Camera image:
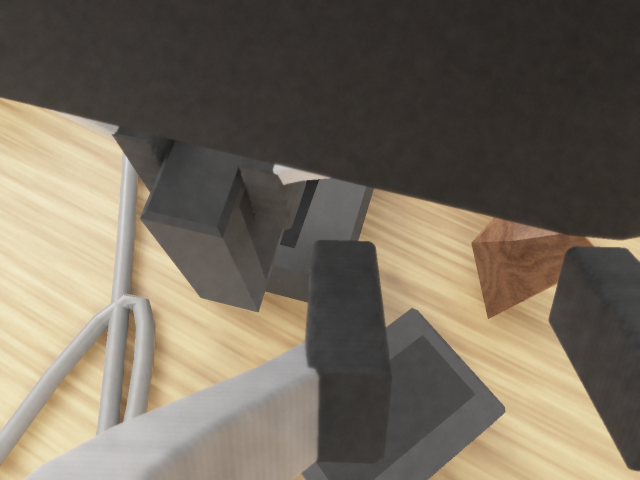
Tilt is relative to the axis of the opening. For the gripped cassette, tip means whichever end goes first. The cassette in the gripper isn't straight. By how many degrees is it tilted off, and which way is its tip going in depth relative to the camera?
7°, tip away from the camera
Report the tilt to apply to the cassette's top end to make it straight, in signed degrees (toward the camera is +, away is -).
-7°
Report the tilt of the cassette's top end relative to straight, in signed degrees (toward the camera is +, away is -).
+7°
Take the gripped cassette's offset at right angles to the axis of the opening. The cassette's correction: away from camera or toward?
Away from the camera.
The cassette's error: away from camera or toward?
Toward the camera.
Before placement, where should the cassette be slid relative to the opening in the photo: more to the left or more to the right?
It should be slid more to the right.
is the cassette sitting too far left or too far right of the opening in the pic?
too far left
